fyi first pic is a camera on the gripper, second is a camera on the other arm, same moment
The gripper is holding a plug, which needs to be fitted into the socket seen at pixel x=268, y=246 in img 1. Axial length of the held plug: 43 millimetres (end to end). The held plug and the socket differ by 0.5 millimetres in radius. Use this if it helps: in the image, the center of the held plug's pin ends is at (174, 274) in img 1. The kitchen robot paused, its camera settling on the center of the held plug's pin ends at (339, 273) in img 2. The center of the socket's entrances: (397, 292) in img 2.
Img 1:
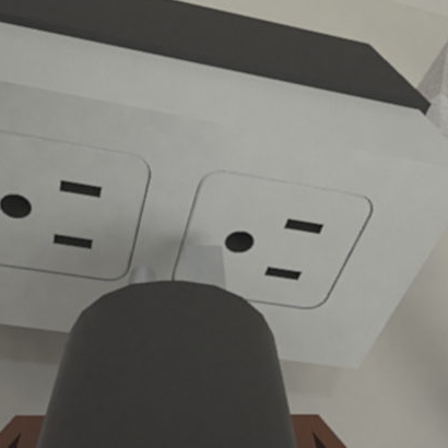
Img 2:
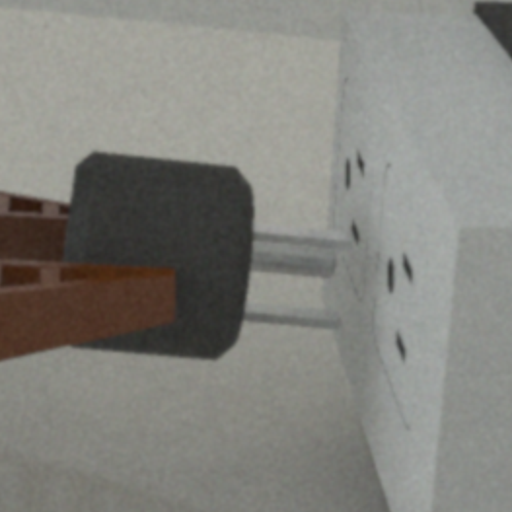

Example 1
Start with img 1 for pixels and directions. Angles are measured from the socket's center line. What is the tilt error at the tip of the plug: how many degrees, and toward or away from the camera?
6° away from the camera

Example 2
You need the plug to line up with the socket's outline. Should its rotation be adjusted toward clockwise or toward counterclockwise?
It should be adjusted toward clockwise.

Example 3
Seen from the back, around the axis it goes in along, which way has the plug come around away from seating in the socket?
Counterclockwise
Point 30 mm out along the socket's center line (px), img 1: (303, 400)
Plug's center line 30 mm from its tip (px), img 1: (168, 440)
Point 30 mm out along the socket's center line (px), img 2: (198, 293)
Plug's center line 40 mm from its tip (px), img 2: (88, 248)
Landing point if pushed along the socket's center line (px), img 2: (375, 273)
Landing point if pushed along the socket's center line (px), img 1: (175, 251)
